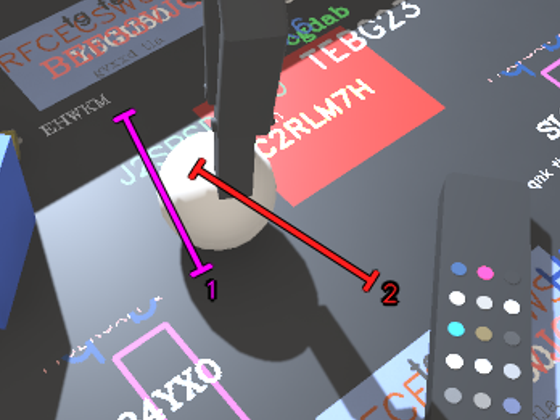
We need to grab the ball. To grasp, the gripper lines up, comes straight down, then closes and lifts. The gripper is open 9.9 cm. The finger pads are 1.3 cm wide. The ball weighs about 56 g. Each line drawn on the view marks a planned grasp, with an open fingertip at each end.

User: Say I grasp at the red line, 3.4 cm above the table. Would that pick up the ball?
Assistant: No.
